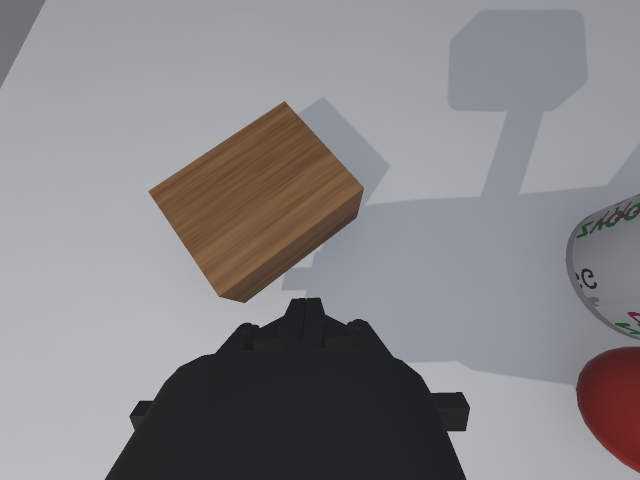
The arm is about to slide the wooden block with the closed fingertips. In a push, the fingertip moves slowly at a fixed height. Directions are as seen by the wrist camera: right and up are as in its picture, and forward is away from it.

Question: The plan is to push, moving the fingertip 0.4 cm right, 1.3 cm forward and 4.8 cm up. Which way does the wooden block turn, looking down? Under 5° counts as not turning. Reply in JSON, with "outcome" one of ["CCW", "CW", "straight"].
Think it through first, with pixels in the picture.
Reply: The push goes from (307, 315) to (316, 210).
In the picture, it goes mostly up.
The center of mass is at (263, 205). Projected to the push's height, it's at (258, 196).
The push's line passes right of the center of mass.
Pushing up, right of the center of mass, turns it counterclockwise.
Answer: {"outcome": "CCW"}

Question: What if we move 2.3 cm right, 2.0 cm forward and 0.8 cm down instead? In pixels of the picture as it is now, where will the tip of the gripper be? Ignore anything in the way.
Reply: (354, 321)

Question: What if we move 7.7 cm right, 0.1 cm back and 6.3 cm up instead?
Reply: (482, 171)
